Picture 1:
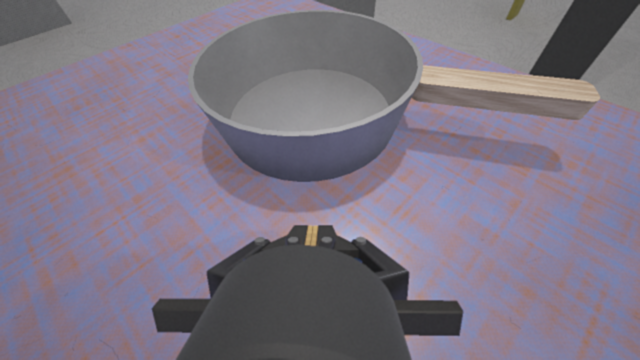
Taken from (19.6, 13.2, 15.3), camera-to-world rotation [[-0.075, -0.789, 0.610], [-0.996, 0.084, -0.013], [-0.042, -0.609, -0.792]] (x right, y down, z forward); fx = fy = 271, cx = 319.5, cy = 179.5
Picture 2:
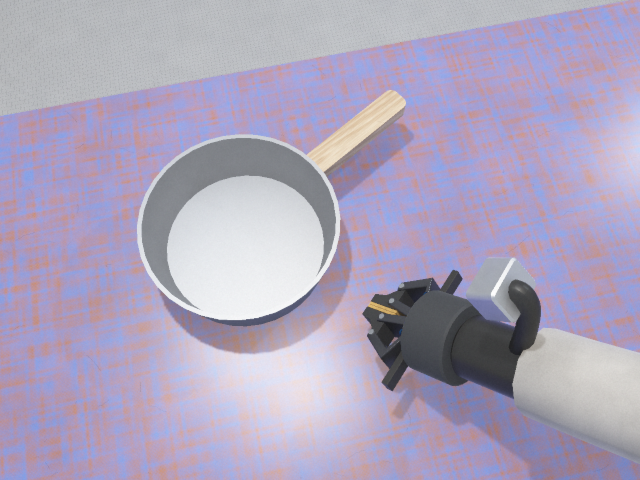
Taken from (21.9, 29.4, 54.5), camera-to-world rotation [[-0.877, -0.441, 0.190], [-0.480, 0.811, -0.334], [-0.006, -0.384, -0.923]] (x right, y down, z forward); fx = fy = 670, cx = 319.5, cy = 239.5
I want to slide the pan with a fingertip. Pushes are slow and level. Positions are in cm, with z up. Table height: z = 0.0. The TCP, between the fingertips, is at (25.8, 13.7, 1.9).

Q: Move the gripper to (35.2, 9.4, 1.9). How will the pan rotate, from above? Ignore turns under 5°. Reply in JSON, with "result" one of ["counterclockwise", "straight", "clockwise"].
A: {"result": "counterclockwise"}

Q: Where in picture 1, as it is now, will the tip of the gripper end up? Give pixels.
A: (363, 120)

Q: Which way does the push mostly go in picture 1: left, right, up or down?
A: up

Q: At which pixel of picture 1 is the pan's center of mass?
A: (315, 99)

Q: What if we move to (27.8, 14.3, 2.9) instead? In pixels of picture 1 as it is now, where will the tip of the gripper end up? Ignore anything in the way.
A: (299, 203)

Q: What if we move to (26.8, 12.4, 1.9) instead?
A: (334, 224)

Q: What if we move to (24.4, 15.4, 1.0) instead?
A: (282, 278)

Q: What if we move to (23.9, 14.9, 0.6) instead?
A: (294, 289)

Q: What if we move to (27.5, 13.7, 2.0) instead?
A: (311, 214)

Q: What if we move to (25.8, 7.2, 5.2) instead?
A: (456, 197)
